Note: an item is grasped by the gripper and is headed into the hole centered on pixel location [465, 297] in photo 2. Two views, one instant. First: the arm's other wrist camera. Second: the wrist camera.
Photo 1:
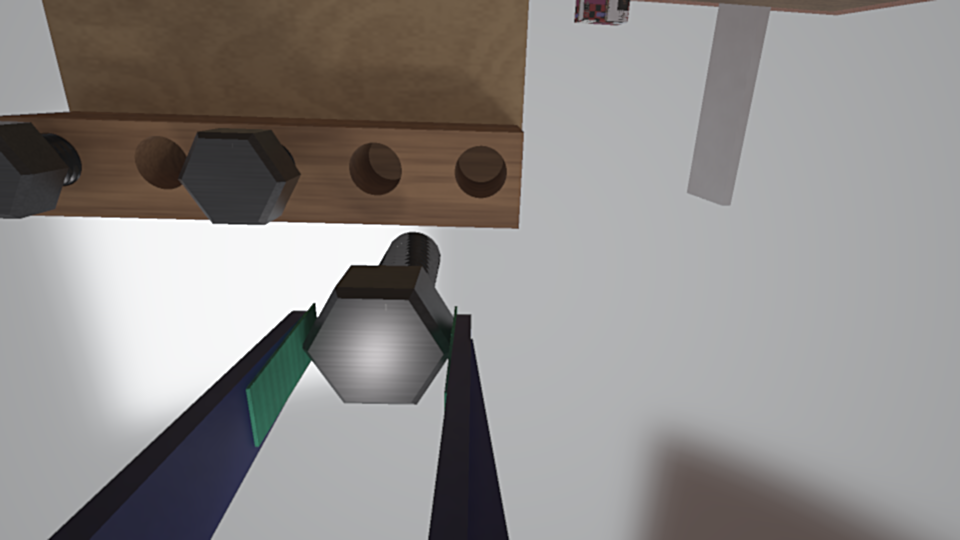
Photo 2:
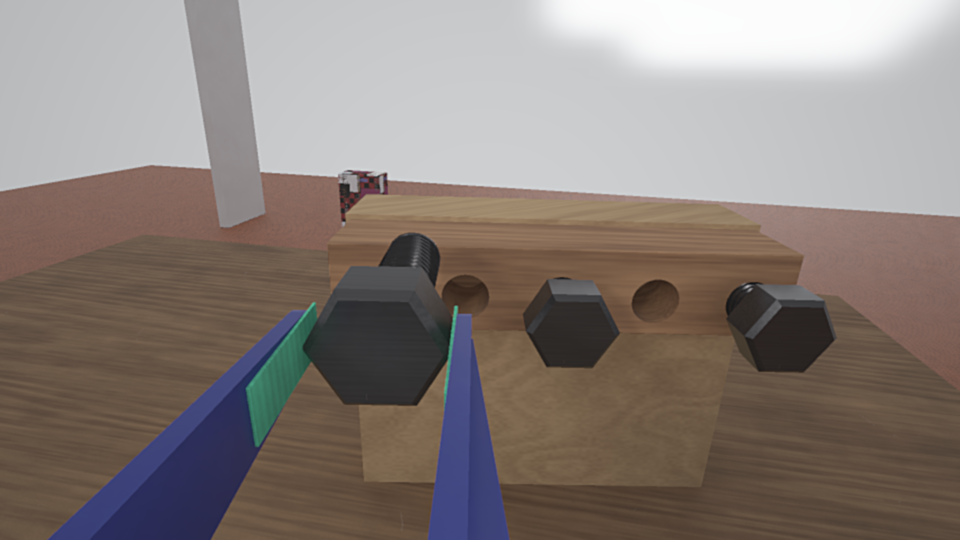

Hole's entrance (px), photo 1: (375, 169)
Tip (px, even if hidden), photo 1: (414, 256)
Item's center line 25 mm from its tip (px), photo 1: (404, 281)
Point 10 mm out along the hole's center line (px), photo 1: (370, 173)
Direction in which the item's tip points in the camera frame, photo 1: [-0.01, -0.34, 0.94]
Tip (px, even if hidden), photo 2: (414, 257)
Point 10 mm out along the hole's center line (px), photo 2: (464, 306)
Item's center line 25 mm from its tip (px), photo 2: (404, 283)
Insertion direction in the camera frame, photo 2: [-0.01, -0.34, 0.94]
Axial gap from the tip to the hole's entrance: 26.2 mm
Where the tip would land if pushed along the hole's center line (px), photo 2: (422, 236)
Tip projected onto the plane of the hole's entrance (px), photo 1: (422, 235)
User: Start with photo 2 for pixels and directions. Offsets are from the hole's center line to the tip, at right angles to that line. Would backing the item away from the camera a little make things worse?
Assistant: No
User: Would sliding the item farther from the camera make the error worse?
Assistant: No
